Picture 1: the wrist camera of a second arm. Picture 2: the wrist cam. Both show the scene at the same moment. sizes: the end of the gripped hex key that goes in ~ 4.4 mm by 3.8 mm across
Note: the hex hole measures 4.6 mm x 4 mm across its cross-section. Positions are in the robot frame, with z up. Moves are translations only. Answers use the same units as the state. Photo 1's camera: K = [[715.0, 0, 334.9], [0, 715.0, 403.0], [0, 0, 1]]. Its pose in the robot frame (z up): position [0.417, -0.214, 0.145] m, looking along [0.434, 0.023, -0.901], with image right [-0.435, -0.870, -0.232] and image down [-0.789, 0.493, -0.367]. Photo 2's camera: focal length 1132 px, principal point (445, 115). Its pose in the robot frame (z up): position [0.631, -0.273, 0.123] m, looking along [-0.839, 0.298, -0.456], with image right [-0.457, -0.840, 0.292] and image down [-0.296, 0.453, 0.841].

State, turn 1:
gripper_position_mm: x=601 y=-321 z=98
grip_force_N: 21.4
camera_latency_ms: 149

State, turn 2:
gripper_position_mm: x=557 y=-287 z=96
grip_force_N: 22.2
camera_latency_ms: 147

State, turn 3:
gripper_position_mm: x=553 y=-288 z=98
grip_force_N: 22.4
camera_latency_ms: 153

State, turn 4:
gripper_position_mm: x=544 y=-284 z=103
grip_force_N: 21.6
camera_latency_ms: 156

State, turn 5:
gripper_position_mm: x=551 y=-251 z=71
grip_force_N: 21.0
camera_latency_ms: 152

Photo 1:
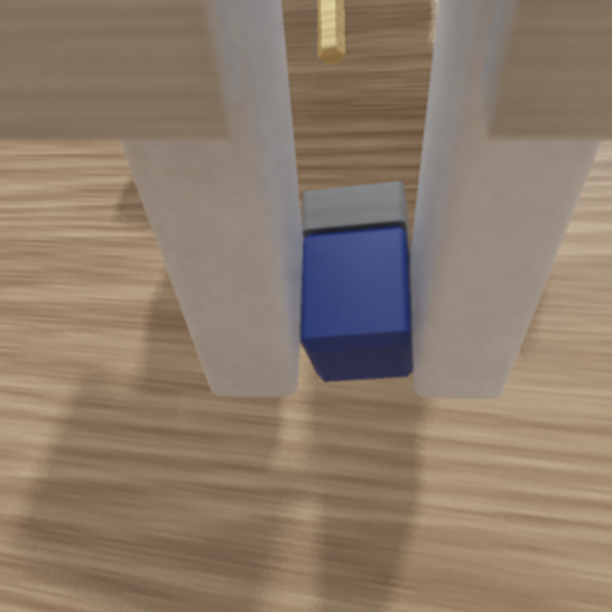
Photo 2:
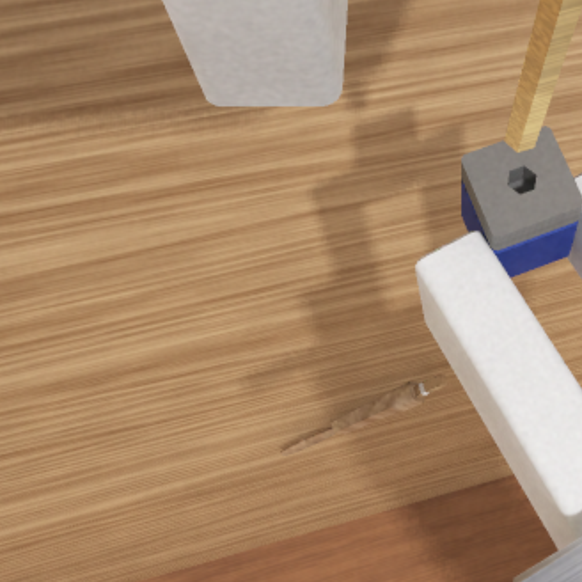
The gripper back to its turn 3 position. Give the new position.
x=553 y=-288 z=98
